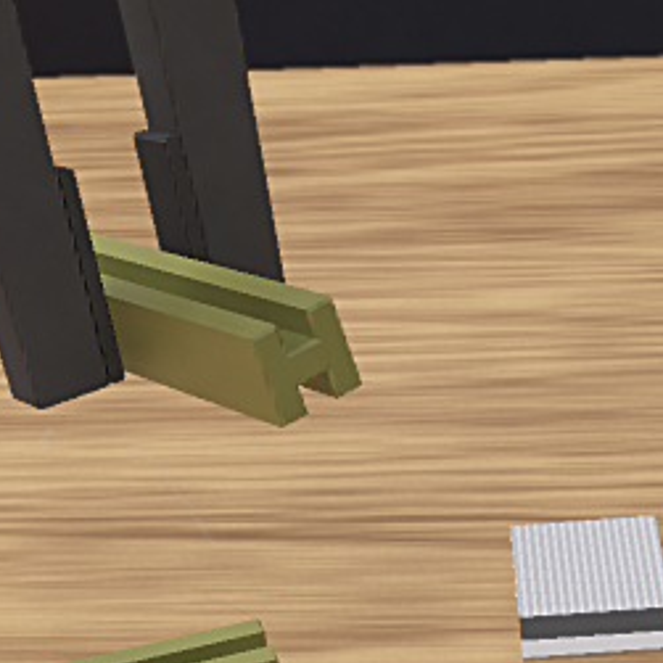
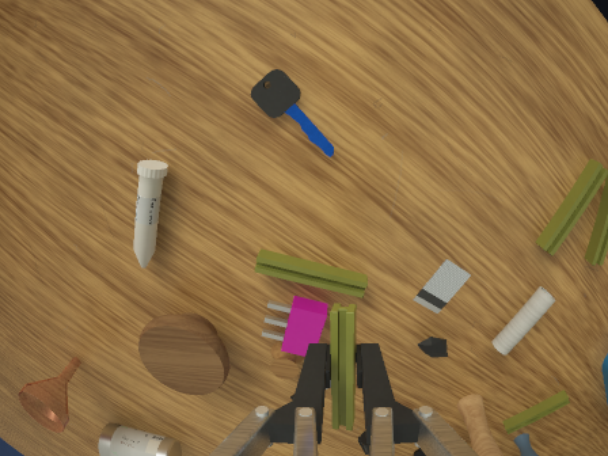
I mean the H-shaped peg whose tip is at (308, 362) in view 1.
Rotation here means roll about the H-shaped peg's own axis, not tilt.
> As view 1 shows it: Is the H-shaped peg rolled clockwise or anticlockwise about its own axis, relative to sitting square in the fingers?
anticlockwise

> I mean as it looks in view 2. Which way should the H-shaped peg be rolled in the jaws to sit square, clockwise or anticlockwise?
anticlockwise

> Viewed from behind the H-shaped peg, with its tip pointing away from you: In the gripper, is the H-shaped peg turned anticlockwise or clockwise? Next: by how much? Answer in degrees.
clockwise, 8 degrees
